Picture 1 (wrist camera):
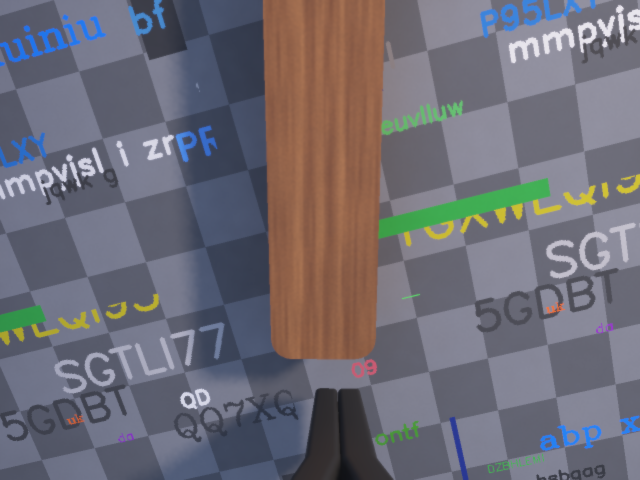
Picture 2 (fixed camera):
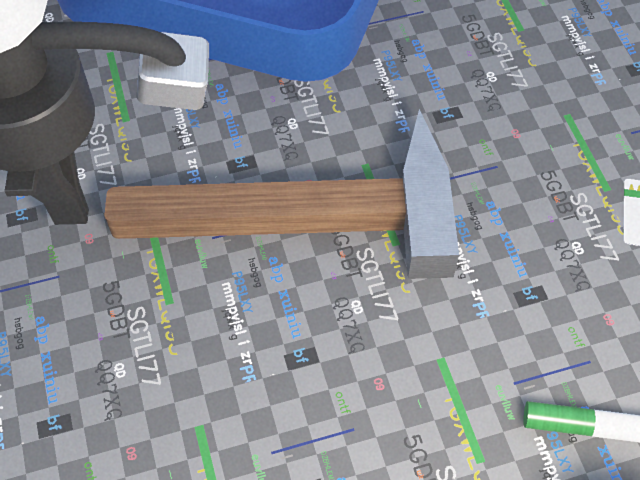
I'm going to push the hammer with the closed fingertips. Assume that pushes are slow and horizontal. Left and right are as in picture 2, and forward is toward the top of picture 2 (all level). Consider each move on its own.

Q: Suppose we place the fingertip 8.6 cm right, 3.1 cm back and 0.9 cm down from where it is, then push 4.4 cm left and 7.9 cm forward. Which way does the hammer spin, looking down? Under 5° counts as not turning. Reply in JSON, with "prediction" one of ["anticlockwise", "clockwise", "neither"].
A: {"prediction": "clockwise"}

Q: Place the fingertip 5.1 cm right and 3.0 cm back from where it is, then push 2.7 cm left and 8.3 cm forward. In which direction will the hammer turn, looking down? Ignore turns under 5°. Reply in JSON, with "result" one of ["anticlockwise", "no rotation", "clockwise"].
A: {"result": "clockwise"}

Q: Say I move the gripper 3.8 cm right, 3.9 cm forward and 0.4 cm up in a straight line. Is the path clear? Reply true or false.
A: false

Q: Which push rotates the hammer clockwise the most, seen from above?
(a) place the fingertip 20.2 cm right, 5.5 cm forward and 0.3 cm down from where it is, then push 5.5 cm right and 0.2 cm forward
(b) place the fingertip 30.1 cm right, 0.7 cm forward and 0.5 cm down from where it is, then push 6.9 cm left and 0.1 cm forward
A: (a)

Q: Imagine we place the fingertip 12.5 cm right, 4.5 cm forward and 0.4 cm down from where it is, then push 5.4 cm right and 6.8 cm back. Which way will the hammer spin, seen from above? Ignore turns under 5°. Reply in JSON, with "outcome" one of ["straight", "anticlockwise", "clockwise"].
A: {"outcome": "anticlockwise"}

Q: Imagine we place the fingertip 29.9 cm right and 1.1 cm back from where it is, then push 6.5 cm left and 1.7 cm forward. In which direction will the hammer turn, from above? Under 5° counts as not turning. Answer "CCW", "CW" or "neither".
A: neither

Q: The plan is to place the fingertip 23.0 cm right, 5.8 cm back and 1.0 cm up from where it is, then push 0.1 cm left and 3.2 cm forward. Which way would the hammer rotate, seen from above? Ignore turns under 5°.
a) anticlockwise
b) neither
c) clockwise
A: b

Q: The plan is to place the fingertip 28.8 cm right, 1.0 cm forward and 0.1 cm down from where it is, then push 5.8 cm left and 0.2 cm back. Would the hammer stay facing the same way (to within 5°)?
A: Yes

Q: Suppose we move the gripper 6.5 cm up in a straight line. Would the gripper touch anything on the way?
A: No

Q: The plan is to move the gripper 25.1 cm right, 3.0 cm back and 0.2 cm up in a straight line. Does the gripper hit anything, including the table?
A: Yes

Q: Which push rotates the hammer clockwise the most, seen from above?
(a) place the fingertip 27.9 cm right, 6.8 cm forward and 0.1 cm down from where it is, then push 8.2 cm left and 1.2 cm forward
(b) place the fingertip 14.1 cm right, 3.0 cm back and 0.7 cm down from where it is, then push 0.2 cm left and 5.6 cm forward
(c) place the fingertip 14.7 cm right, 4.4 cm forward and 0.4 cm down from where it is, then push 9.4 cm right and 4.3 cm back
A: (b)
